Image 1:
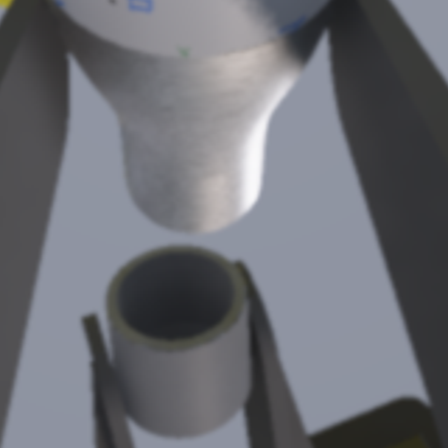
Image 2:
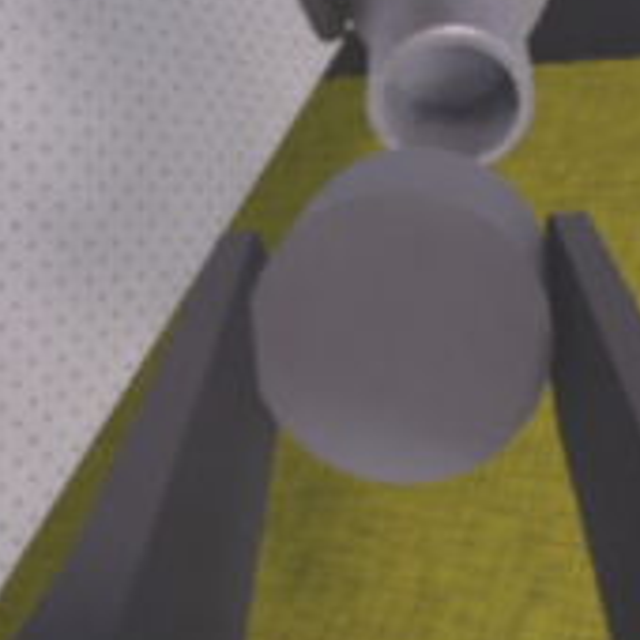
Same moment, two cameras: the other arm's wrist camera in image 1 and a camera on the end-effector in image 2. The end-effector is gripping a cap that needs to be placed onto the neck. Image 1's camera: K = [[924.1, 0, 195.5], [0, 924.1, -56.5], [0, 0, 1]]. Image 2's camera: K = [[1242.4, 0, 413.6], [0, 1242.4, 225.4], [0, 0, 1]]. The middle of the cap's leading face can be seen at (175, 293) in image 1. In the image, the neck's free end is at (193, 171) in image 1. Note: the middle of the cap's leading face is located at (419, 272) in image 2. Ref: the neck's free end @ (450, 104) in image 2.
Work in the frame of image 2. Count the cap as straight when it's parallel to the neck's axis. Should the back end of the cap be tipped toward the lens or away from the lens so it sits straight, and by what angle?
Away from the lens, 22°
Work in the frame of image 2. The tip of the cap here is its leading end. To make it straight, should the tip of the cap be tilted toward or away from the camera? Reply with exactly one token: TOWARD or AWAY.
TOWARD
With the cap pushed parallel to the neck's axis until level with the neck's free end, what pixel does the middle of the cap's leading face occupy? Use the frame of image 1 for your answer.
(171, 189)
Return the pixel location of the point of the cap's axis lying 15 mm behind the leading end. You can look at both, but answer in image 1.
(180, 350)
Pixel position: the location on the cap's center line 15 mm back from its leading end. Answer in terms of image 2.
(406, 315)
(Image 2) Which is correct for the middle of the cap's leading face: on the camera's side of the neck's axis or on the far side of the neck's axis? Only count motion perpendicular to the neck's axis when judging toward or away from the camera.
Camera's side
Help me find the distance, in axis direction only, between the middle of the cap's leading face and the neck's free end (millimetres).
39
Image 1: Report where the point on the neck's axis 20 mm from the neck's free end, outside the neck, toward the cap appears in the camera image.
(193, 229)
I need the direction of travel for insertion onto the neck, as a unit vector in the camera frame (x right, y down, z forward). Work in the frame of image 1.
[0.00, -0.70, -0.71]
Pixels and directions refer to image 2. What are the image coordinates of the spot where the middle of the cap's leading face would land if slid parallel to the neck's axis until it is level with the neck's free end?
(417, 93)
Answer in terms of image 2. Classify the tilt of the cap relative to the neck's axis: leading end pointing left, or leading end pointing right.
Right
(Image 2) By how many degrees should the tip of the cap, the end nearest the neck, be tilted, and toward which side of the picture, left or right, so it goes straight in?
4° to the left
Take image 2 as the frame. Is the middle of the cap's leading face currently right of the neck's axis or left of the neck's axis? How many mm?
4 mm left
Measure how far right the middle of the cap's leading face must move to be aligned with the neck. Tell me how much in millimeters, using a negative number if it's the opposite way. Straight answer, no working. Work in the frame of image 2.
4
